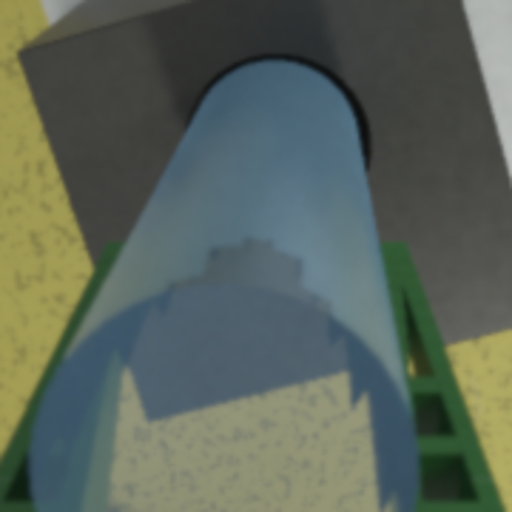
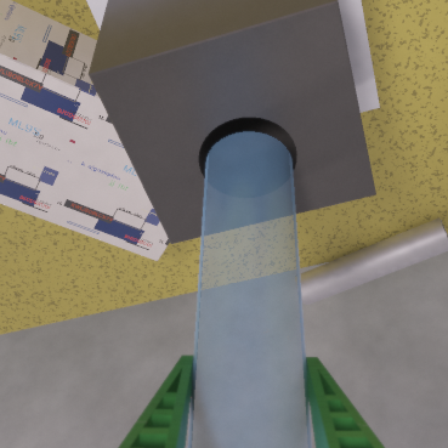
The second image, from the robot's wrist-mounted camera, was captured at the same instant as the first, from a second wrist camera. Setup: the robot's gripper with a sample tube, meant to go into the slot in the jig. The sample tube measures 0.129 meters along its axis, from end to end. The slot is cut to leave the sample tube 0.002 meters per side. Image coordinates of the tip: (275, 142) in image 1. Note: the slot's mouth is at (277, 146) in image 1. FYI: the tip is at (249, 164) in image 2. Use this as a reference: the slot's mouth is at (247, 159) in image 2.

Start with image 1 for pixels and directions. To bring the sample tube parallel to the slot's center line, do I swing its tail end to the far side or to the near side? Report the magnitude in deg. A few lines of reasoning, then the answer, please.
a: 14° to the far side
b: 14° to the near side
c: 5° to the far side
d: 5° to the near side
Tip at (275, 142)
50 mm back along its center line: (264, 212)
If it were straight, that would be at (248, 242)
The difference has a component of 32.8 px to the near side
At about 7.45 px/mm, that's 32.8 / 7.45 = 4.4 mm
Its tail end leans asin(4.4 / 50) = 5° that way, so its tip points to the far side
=> c

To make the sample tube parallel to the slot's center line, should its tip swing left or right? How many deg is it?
right, 1°

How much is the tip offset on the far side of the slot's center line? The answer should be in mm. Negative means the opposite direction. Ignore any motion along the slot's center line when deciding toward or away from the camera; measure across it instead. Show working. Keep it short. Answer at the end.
Image 1: tip at (275, 142), slot at (277, 146)
Image 2: tip at (249, 164), slot at (247, 159)
Let g be the gap along the axis, d the offset away from image 1's camera, and s the offset to the right in image 1
s ≈ -0.6 mm
In image 1 it looks -0.4 mm out along the axis: 0.27 g + 0.96 d = -0.4
In image 2 it looks 1.5 mm out along the axis: 0.58 g - 0.77 d - 0.26 s = 1.5
Solving: g = 1.3 mm, d = -0.8 mm
=> -0.8
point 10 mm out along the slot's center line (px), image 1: (273, 162)
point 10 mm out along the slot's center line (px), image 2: (249, 178)
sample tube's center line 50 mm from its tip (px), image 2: (249, 287)
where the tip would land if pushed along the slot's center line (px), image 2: (248, 161)
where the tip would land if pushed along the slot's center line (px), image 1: (275, 140)
